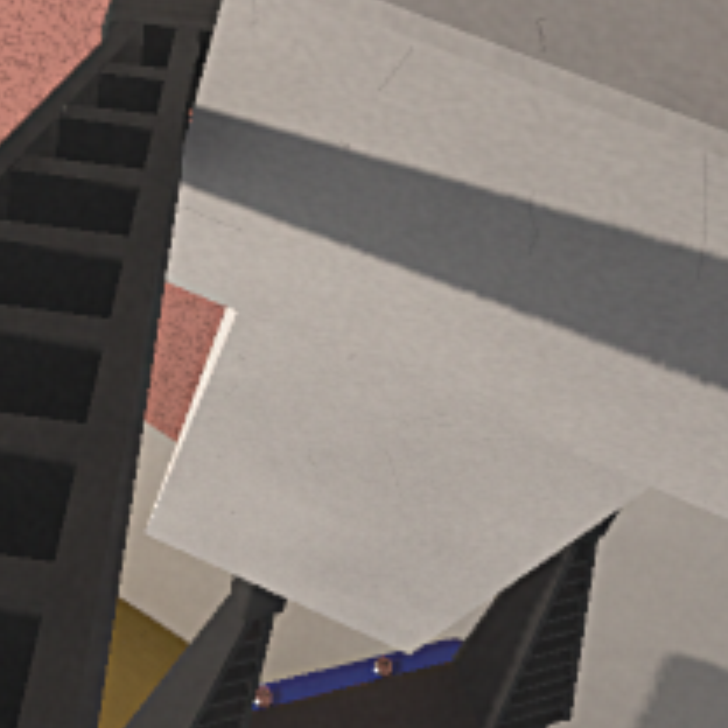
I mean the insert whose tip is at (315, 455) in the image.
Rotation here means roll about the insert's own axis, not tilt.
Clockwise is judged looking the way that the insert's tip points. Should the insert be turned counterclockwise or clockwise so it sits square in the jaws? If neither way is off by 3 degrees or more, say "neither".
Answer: Counterclockwise

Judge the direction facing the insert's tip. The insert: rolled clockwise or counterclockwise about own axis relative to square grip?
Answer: Counterclockwise

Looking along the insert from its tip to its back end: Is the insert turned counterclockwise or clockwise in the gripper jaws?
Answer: Counterclockwise
